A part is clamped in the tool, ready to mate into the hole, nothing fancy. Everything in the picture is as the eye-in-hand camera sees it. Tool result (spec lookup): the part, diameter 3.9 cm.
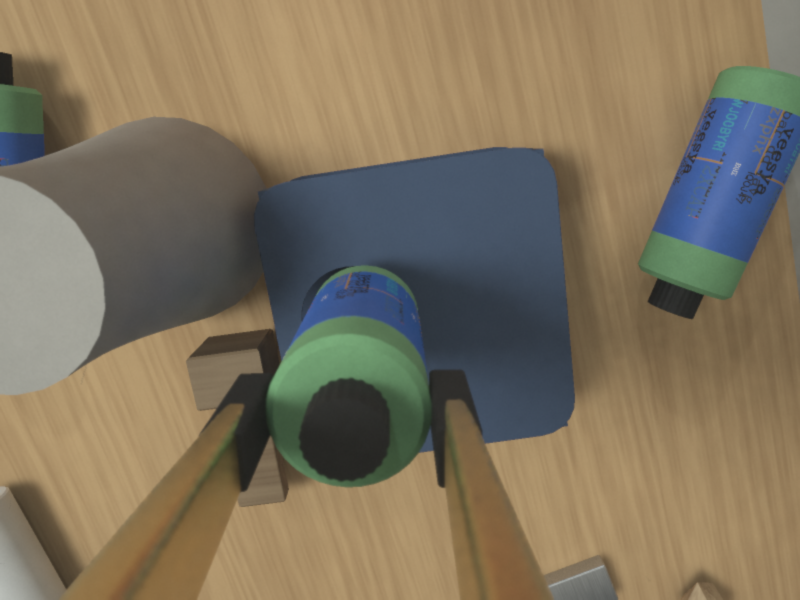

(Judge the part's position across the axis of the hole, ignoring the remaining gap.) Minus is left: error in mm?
4.2 mm
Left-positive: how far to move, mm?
4.2 mm
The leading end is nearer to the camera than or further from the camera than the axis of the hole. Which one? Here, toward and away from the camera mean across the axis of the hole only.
Nearer
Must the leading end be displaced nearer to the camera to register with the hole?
No
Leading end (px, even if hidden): [365, 316]
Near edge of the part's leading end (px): [374, 271]
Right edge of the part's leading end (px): [411, 326]
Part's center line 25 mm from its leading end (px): [361, 337]
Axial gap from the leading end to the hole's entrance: 12.4 mm
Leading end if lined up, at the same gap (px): [351, 326]
